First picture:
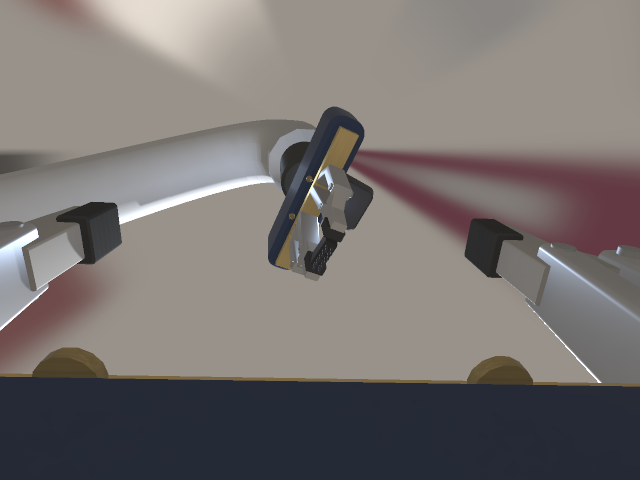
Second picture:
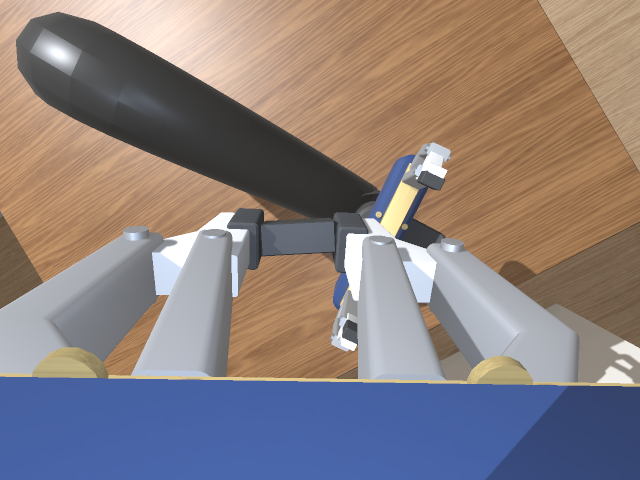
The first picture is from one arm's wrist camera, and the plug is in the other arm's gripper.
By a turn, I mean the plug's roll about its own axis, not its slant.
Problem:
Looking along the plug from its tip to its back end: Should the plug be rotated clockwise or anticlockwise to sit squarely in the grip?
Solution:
Anticlockwise
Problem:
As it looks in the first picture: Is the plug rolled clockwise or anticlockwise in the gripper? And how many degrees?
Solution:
Clockwise, 5°
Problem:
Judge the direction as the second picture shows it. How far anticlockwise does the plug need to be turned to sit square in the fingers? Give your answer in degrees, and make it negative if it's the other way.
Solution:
-5
